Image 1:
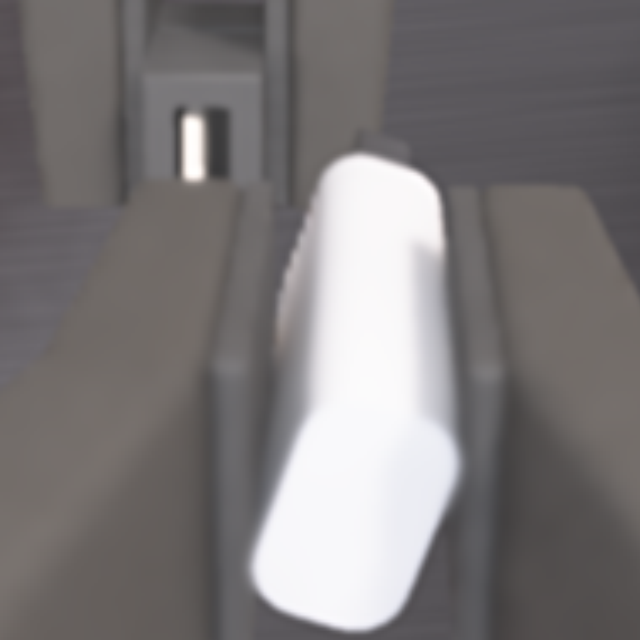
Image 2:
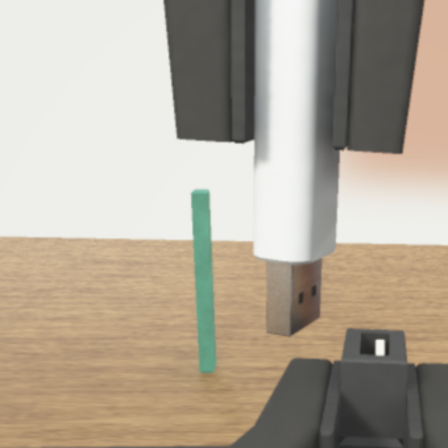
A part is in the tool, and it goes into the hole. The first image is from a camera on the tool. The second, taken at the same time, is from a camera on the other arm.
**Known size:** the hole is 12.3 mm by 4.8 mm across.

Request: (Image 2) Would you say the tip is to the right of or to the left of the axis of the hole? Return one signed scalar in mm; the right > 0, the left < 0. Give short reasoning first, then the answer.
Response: Tip at (294, 325), hole at (375, 343)
Gap along the axis ≈ 2.2 mm
Pushed straight in, it lands at (294, 338)
Its miss has a component of 81.1 px to the left
Scale that way ≈ 6.01 px/mm
Offset = 81.1 / 6.01 = 13.5 mm
Final answer: -13.5
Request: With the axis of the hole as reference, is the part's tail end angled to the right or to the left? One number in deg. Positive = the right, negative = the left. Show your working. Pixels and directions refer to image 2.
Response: Tip at (294, 325)
30 mm back along its center line: (298, 138)
If it were straight, that would be at (294, 137)
The difference has a component of 4.7 px to the right
At about 6.57 px/mm, that's 4.7 / 6.57 = 0.7 mm
Its tail end leans asin(0.7 / 30) = 1° that way, so its tip points to the left
Final answer: +1
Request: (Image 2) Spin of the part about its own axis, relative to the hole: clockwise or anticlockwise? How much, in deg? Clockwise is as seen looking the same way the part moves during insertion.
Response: 18 degrees clockwise
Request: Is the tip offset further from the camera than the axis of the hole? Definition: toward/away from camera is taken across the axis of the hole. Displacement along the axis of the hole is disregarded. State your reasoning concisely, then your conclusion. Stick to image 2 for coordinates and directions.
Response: Image 2: tip at (294, 325), hole at (375, 343)
Image 1: tip at (360, 197), hole at (203, 174)
Let g be the gap along the axis, d the offset away from image 2's camera, and s the offset to the right in image 2
s ≈ -13.5 mm
In image 2 it looks 2.5 mm out along the axis: 0.96 g + 0.3 d + 0.02 s = 2.5
In image 1 it looks -0.3 mm out along the axis: 0.36 g + 0.91 d + 0.21 s = -0.3
Solving: g = 2.3 mm, d = 1.9 mm
Final answer: yes
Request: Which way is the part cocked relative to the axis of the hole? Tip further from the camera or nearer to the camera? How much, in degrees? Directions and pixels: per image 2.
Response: 1 degree further
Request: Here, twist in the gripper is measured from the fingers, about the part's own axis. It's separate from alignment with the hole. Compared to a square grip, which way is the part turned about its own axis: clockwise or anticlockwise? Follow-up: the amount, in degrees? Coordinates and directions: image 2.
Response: 18 degrees clockwise
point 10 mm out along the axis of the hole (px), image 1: (195, 218)
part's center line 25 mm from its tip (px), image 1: (358, 316)
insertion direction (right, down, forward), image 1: [-0.01, -0.37, 0.93]
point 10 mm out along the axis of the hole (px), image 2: (377, 284)
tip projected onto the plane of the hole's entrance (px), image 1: (360, 187)
